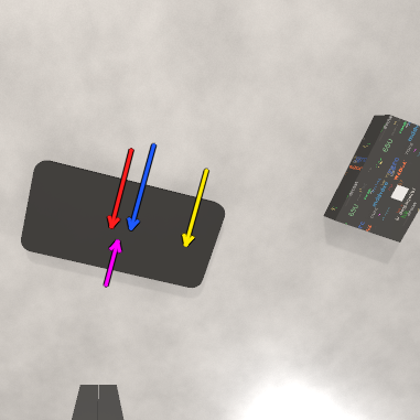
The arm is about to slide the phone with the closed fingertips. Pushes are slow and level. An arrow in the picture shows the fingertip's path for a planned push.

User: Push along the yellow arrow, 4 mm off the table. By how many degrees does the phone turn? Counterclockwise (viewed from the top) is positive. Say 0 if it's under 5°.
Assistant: -26
